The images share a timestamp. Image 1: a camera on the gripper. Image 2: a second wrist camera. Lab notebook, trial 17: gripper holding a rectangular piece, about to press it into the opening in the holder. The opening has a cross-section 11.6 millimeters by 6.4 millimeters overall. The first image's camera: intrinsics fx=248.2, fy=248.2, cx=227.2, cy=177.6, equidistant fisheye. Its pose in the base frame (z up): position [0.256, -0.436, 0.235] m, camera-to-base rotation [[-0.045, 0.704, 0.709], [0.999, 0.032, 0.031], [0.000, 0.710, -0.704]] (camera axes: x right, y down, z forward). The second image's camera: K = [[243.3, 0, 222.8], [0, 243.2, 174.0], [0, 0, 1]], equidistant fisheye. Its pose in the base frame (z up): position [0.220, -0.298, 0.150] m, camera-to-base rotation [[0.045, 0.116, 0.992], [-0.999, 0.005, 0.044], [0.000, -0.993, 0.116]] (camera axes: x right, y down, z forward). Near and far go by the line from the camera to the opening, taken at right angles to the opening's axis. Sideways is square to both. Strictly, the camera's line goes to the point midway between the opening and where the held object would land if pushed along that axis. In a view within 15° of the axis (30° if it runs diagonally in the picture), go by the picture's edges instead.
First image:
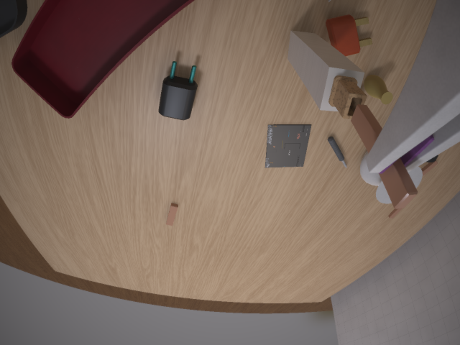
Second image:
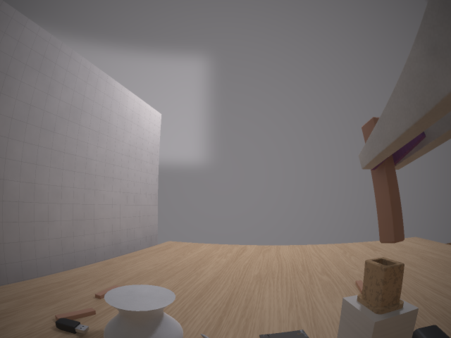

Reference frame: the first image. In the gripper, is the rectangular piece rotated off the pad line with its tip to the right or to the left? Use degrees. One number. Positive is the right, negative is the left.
-3

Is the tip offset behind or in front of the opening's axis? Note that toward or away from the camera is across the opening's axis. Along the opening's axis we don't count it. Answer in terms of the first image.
in front

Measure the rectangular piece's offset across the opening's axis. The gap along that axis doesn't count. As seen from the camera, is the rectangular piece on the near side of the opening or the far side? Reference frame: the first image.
near

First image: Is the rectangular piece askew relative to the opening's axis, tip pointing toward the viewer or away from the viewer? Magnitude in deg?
toward, 7°
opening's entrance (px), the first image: (355, 107)
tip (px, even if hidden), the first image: (358, 112)
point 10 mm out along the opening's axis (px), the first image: (362, 116)
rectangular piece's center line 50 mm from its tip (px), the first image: (402, 191)
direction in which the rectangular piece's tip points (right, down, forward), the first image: [-0.05, -0.79, 0.61]
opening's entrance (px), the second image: (384, 261)
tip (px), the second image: (392, 242)
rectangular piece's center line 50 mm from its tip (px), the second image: (374, 131)
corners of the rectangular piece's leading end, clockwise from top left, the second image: (381, 243), (389, 241), (403, 241), (394, 243)
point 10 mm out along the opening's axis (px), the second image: (385, 239)
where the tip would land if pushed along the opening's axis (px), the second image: (390, 261)
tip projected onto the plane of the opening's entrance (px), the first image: (351, 104)

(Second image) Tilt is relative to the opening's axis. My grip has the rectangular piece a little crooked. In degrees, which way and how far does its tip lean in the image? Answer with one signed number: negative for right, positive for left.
-7°

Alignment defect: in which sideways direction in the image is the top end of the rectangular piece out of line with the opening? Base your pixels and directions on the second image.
Left
